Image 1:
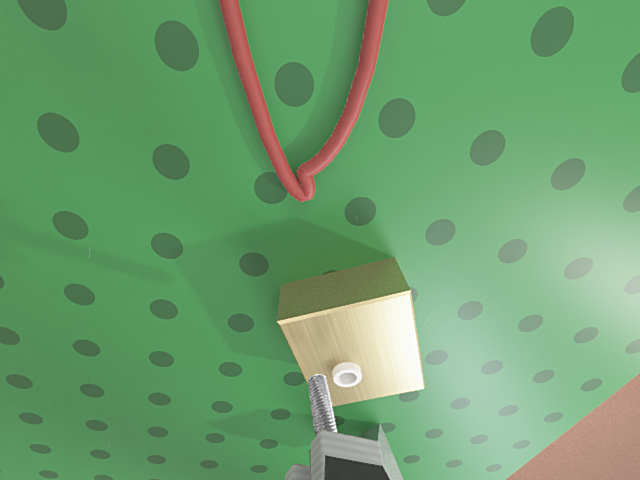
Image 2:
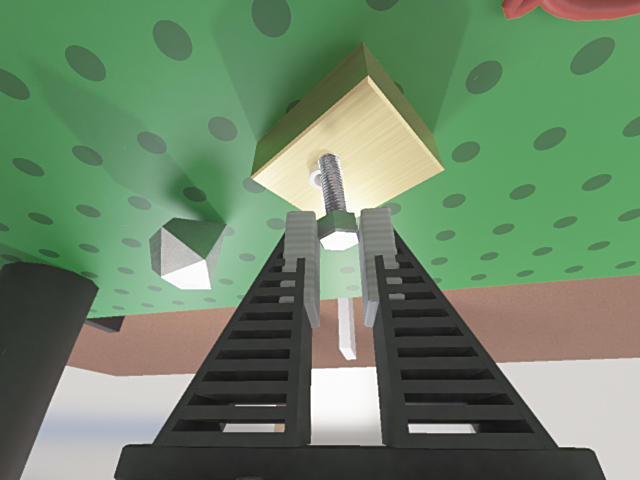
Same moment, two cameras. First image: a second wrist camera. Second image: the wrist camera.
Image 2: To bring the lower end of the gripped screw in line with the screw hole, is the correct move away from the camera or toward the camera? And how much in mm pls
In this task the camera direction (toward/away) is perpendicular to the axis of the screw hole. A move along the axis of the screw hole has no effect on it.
16.9 mm away
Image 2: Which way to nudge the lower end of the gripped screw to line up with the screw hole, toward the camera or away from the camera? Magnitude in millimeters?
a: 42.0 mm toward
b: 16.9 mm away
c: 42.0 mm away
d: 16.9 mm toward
b
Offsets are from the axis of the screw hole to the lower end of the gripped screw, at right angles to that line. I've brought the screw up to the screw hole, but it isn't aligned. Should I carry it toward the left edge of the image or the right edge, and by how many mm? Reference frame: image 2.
The left edge, 2.0 mm
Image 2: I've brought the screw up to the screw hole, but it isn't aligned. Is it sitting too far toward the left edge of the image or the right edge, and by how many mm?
The right edge, 2.0 mm
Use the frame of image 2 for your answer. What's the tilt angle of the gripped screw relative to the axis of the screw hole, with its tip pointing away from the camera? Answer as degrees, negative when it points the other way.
-5
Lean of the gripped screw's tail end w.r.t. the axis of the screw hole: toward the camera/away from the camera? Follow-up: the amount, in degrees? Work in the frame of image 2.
5 degrees away
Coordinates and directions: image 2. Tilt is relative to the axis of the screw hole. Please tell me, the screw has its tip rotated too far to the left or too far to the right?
Too far to the left.
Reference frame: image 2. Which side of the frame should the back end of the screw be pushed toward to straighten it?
Left
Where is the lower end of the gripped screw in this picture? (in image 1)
(316, 379)
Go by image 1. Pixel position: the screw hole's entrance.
(347, 378)
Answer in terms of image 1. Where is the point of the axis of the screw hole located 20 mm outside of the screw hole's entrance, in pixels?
(353, 424)
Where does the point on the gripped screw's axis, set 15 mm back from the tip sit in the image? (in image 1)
(322, 414)
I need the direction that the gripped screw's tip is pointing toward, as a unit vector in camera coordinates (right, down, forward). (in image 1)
[-0.16, -0.46, 0.87]
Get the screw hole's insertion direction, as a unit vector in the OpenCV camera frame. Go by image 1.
[-0.04, -0.50, 0.87]
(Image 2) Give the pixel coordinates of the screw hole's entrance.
(324, 180)
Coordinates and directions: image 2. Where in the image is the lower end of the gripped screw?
(328, 160)
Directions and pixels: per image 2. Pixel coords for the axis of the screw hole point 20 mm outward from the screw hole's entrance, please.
(324, 216)
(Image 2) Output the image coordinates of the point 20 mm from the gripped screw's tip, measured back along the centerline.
(334, 204)
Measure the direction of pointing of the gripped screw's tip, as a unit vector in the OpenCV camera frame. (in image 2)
[-0.08, -0.87, 0.48]
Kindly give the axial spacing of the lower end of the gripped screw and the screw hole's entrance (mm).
6.7
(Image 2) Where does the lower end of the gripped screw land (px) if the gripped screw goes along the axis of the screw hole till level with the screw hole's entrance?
(328, 148)
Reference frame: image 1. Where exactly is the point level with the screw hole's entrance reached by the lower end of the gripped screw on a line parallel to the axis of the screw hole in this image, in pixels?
(316, 365)
